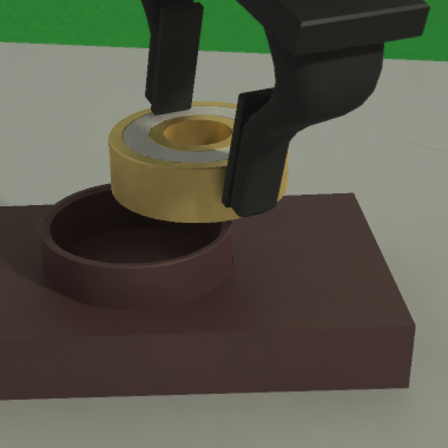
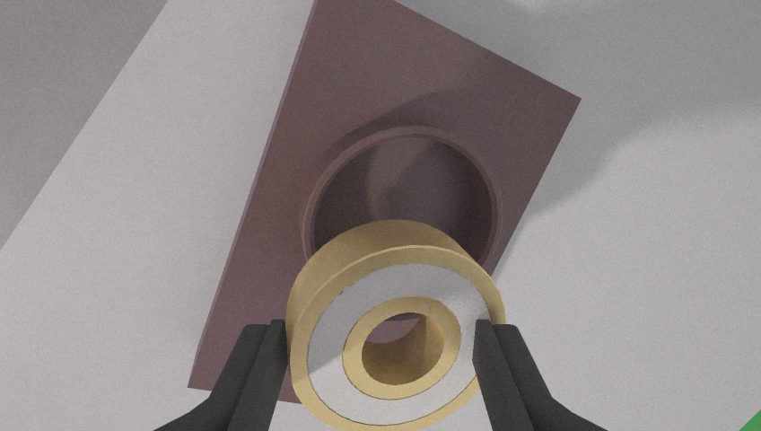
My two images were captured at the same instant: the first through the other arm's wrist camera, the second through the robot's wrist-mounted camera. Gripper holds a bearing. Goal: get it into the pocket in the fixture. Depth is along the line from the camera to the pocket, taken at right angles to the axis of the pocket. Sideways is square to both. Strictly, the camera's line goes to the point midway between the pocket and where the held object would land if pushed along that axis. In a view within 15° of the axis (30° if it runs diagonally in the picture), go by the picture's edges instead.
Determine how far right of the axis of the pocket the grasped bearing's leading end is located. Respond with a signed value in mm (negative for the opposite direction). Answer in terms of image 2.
-12.6

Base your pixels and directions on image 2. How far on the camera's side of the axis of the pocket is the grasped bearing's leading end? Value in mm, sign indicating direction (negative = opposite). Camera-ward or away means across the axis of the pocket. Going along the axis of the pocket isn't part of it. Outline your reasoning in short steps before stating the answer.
Image 2: leading end at (386, 311), pocket at (408, 231)
Image 1: leading end at (198, 183), pocket at (135, 219)
Let g be the gap along the axis, d the offset away from image 2's camera, and s the offset to the right in image 2
s ≈ -12.6 mm
In image 2 it looks 9.9 mm out along the axis: 0.48 g + 0.87 d + 0.13 s = 9.9
In image 1 it looks 7.7 mm out along the axis: 0.9 g + 0.34 d + 0.29 s = 7.7
Solving: g = 9.6 mm, d = 8.0 mm
Final answer: -8.0

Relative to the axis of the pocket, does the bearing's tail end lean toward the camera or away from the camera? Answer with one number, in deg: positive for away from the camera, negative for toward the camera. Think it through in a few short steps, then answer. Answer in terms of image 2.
Leading end at (386, 311)
10 mm back along its center line: (399, 341)
If it were straight, that would be at (400, 341)
The difference has a component of 0.2 px toward the camera
At about 4.4 px/mm, that's 0.2 / 4.4 = 0.0 mm
Its tail end leans asin(0.0 / 10) = 0° that way
Final answer: 0
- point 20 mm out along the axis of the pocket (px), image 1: (131, 140)
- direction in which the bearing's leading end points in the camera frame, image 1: [0.06, 0.87, 0.48]
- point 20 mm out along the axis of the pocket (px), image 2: (442, 274)
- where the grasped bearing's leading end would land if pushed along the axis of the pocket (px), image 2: (375, 288)
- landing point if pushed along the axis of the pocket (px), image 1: (198, 220)
